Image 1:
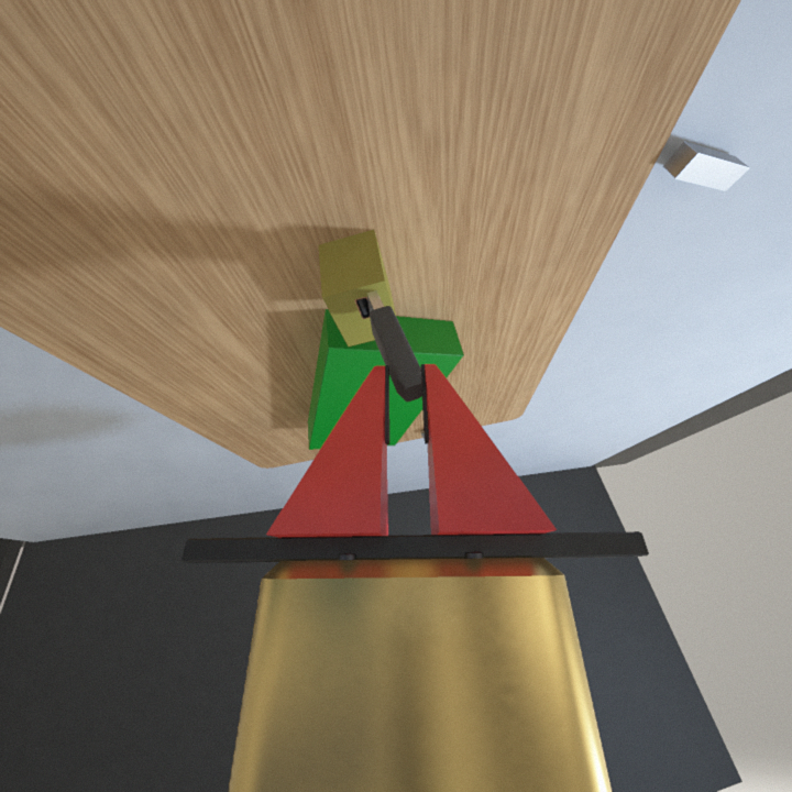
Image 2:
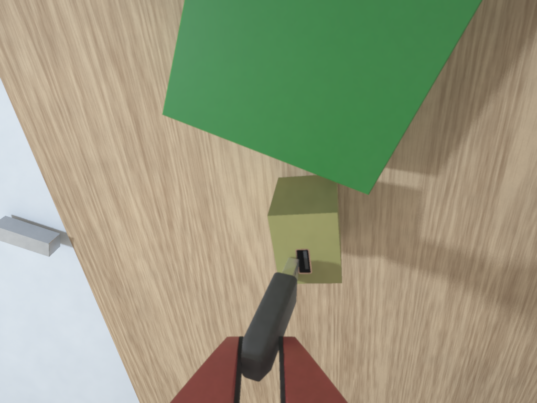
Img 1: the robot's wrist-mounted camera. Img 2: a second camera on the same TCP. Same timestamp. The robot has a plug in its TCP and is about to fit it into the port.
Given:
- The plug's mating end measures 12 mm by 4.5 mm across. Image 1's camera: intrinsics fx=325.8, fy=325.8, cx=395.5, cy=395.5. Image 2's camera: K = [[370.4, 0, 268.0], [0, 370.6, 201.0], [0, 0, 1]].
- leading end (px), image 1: (373, 301)
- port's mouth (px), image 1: (364, 308)
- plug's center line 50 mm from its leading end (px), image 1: (413, 392)
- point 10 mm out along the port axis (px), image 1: (367, 325)
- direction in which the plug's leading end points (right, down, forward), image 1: [-0.33, -0.81, 0.48]
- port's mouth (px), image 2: (303, 261)
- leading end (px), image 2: (293, 268)
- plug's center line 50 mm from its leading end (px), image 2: (251, 368)
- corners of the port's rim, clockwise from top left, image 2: (296, 249), (308, 249), (311, 272), (299, 273)
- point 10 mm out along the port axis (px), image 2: (302, 277)
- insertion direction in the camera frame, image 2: [0.15, -0.50, 0.85]
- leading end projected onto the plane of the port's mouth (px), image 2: (293, 267)
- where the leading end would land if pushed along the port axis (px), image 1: (372, 300)

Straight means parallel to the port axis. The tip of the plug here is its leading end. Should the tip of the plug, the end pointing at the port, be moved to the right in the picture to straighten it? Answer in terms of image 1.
Yes

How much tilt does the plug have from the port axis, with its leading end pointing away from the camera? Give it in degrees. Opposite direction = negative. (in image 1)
1

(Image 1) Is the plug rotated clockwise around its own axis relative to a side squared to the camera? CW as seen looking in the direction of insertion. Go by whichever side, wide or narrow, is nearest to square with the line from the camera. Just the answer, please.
yes

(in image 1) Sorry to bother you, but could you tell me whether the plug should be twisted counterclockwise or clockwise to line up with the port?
Counterclockwise

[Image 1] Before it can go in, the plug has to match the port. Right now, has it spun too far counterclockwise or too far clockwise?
clockwise

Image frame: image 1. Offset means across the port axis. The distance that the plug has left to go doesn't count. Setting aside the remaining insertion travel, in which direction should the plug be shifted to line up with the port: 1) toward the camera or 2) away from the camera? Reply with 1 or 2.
2

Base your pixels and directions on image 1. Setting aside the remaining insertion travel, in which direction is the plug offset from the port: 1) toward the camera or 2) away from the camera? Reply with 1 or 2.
1

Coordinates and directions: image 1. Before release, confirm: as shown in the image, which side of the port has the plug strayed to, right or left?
Right

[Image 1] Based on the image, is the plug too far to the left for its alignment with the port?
No
